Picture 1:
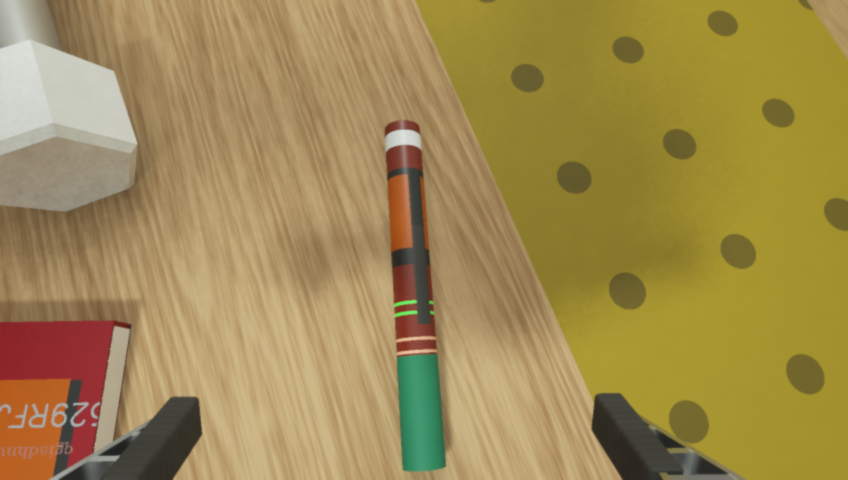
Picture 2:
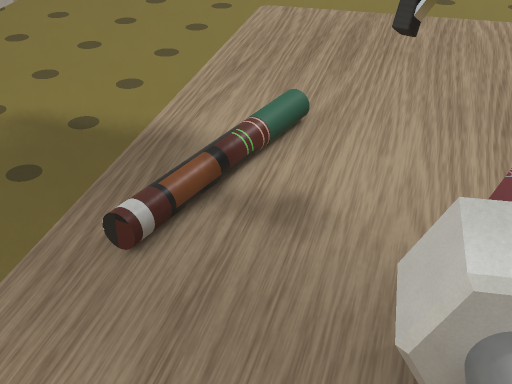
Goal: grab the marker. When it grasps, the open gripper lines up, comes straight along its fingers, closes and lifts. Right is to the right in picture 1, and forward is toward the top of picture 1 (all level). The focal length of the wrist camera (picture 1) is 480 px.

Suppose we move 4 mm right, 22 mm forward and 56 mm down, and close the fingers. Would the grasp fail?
No.

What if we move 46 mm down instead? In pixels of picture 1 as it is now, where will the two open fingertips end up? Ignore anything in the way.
[253, 408] and [544, 405]

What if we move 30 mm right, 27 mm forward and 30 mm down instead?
[336, 327] and [636, 327]

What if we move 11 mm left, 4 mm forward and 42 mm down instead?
[218, 397] and [515, 394]

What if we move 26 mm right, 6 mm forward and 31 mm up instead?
[273, 395] and [759, 391]

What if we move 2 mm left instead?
[191, 415] and [583, 412]

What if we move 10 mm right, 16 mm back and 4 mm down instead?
[239, 478] and [628, 472]

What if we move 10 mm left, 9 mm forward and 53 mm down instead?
[234, 382] and [513, 380]
